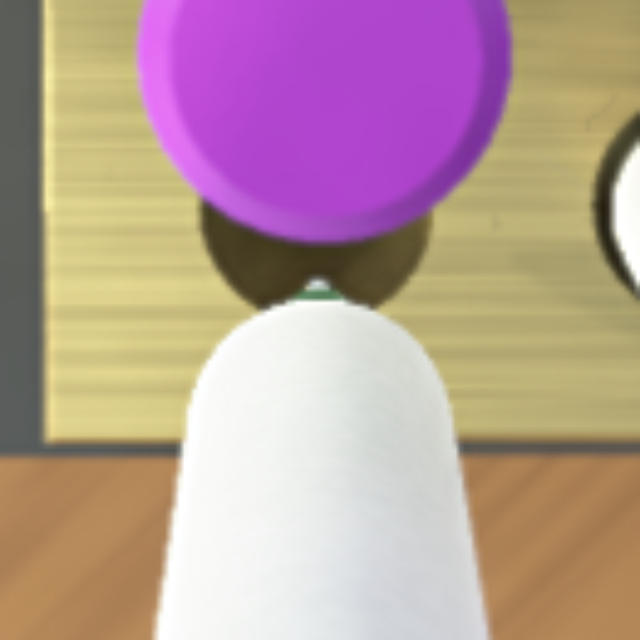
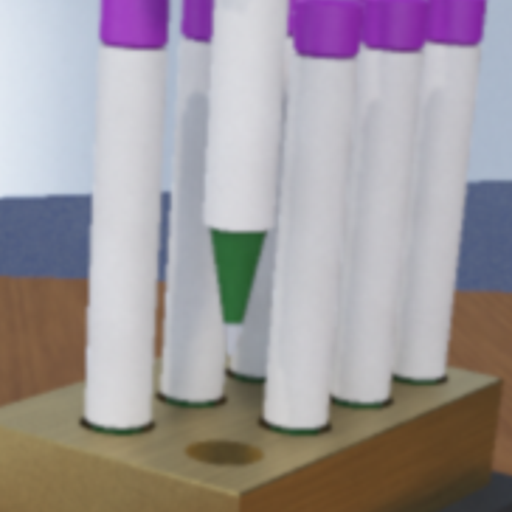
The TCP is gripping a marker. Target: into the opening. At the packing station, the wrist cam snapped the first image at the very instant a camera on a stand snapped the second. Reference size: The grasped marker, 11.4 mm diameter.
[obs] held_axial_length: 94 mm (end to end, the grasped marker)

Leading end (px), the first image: [318, 291]
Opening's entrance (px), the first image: [316, 207]
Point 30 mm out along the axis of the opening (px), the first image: [320, 368]
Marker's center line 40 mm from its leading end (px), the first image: [322, 596]
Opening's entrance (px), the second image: [224, 452]
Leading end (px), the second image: [230, 354]
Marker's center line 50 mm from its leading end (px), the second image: [249, 43]
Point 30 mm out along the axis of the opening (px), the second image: [235, 279]
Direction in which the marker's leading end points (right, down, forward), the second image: [-0.06, 0.92, 0.40]
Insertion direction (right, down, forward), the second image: [-0.07, 0.92, 0.40]
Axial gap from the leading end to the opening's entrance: 17.3 mm
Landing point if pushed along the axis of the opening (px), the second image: [224, 452]
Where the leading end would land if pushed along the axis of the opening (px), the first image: [316, 207]
